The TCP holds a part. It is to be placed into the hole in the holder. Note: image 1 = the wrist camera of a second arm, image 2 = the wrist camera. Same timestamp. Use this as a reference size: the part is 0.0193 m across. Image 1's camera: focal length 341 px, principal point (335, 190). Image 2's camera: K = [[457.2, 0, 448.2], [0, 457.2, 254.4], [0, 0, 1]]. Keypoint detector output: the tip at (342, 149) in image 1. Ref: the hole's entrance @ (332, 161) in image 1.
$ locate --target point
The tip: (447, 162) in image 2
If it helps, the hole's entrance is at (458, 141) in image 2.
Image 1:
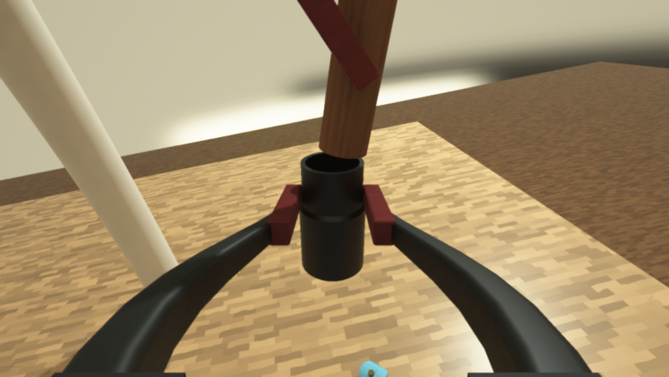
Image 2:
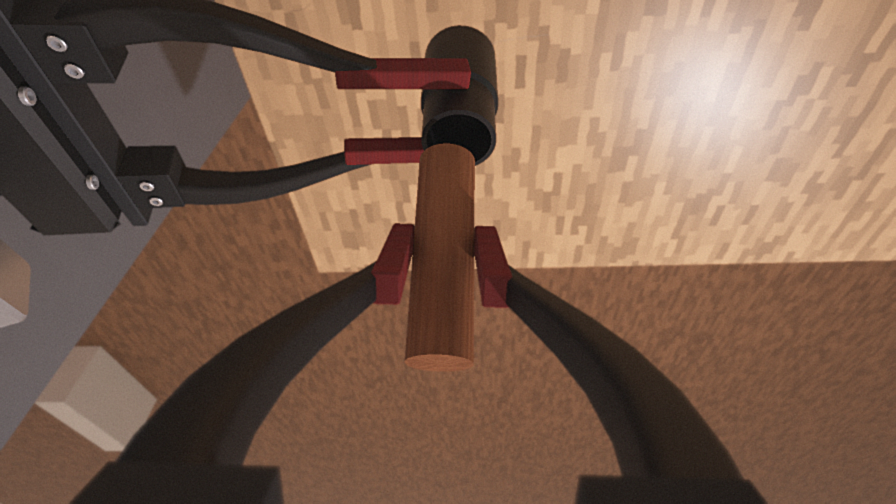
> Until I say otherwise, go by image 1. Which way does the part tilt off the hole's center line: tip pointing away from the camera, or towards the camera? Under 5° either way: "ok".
ok

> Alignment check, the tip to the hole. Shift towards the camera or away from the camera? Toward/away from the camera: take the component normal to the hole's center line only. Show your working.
Image 1: tip at (342, 149), hole at (332, 161)
Image 2: tip at (447, 162), hole at (458, 141)
Let g be the gap along the axis, d the offset away from image 1's camera, and s the offset to the right in image 1
s ≈ 4.2 mm
In image 1 it looks 4.7 mm out along the axis: 0.93 g + 0.36 d - 0.01 s = 4.7
In image 2 it looks -3.9 mm across the axis (right is positive): 0.99 d - 0.11 s = -3.9
Solving: g = 6.4 mm, d = -3.5 mm
So: Away

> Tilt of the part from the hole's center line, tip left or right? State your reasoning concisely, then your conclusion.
Tip at (342, 149)
30 mm back along its center line: (356, 70)
If it were straight, that would be at (343, 69)
The difference has a component of 12.4 px right
At about 2.8 px/mm, that's 12.4 / 2.8 = 4.4 mm
Its rear end leans asin(4.4 / 30) = 8° that way, so its tip points left
So: Left
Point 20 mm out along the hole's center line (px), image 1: (332, 113)
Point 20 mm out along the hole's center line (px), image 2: (458, 182)
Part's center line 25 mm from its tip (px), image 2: (444, 223)
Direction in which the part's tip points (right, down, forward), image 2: [0.03, -0.89, 0.46]
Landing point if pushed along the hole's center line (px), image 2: (447, 149)
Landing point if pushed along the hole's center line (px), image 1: (342, 164)

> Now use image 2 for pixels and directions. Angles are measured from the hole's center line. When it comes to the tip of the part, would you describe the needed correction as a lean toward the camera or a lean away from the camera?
Away

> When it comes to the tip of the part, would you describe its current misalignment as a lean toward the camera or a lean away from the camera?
Toward

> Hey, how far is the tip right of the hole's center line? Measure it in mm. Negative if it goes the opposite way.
-3.9

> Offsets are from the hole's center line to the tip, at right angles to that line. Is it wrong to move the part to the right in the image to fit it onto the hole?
No
